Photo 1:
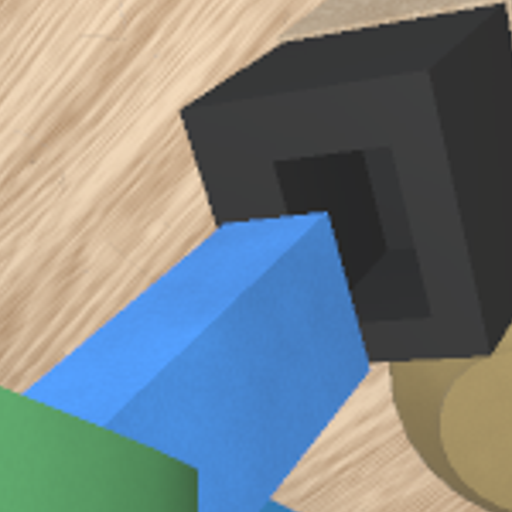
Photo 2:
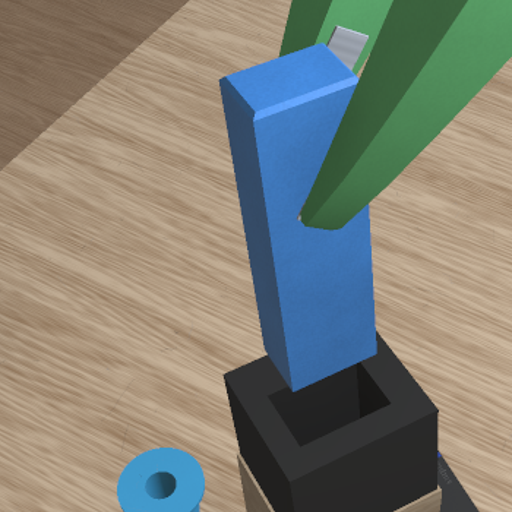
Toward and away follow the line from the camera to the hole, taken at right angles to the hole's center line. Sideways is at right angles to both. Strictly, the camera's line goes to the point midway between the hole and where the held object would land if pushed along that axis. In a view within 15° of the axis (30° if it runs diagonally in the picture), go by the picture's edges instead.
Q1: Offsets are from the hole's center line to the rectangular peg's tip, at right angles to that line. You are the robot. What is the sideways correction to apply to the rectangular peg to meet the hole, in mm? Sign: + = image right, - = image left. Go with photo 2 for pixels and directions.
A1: +0.9 mm
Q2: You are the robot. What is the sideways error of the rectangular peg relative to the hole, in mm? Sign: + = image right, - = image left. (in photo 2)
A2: -0.9 mm
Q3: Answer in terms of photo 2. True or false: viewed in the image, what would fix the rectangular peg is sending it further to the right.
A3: True
